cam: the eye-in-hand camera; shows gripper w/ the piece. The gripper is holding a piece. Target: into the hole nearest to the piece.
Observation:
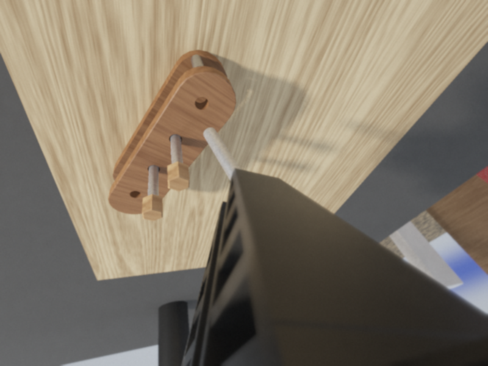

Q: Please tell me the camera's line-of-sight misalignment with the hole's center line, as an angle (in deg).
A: 28.4
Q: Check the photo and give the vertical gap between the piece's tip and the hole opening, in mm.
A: 23.2
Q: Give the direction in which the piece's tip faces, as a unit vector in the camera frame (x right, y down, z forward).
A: [-0.46, -0.73, 0.50]
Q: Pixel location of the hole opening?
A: (201, 103)
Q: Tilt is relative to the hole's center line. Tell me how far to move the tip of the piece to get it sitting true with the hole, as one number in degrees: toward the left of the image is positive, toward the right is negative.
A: -13.1°
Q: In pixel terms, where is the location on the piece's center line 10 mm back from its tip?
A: (220, 151)
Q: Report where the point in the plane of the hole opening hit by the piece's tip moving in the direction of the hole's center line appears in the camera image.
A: (201, 101)
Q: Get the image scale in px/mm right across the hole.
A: 2.3
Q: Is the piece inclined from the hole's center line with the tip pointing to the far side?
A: No
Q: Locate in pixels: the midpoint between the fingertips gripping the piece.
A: (247, 195)
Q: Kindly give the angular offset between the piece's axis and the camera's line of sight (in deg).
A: 44.9
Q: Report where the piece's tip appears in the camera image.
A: (209, 132)
